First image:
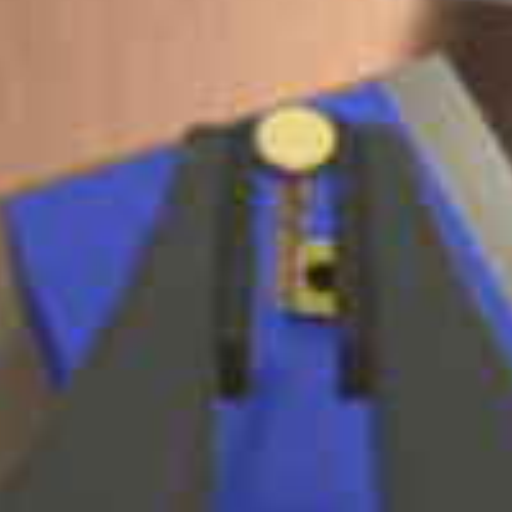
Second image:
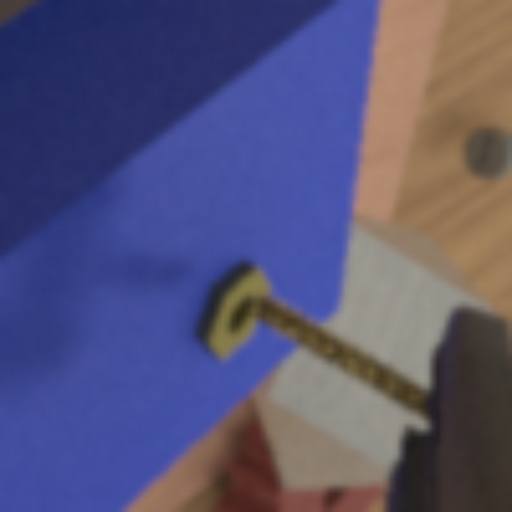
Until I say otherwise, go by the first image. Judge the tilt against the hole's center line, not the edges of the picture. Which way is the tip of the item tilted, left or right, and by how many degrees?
Left, 3 degrees

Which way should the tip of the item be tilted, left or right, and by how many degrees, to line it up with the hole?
Right, 3 degrees

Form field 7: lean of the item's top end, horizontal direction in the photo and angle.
Right, 3°

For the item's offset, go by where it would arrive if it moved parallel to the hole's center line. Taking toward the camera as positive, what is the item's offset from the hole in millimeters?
5.2 mm

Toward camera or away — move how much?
5.2 mm away from the camera.

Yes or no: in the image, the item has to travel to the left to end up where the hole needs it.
No

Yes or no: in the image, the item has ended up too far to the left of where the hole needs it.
Yes
